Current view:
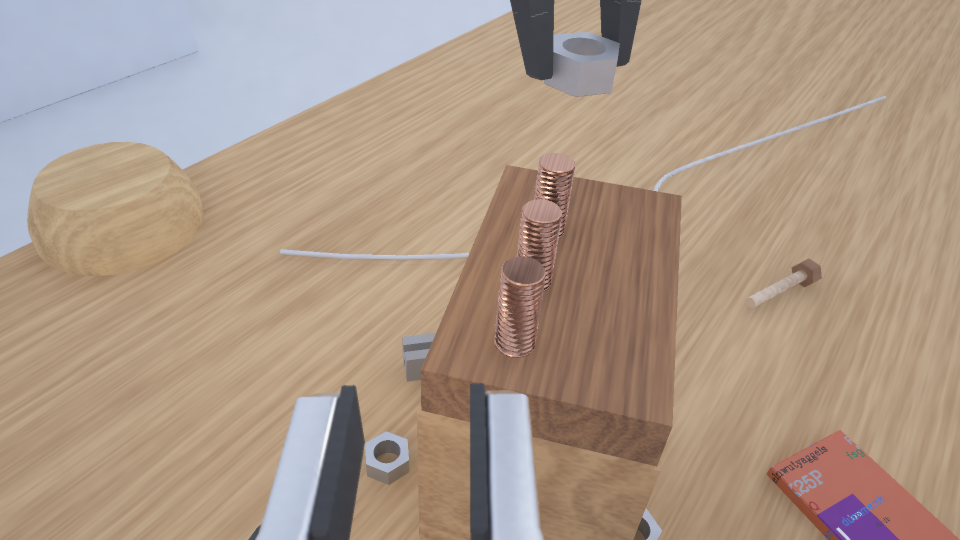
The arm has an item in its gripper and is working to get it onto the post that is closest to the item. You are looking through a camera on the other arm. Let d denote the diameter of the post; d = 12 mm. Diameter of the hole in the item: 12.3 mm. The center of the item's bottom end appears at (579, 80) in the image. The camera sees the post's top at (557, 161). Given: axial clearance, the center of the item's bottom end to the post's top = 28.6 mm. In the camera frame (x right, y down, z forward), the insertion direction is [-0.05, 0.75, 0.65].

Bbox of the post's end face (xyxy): [539, 152, 575, 171]
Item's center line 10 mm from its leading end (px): (584, 47)
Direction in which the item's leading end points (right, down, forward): [-0.05, 0.75, 0.65]
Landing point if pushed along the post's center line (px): (566, 165)
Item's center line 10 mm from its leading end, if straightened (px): (584, 47)
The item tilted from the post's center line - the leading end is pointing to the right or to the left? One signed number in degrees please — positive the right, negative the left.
0
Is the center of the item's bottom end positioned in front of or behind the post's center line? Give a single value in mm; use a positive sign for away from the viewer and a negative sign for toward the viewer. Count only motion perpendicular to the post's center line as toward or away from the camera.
-1.6
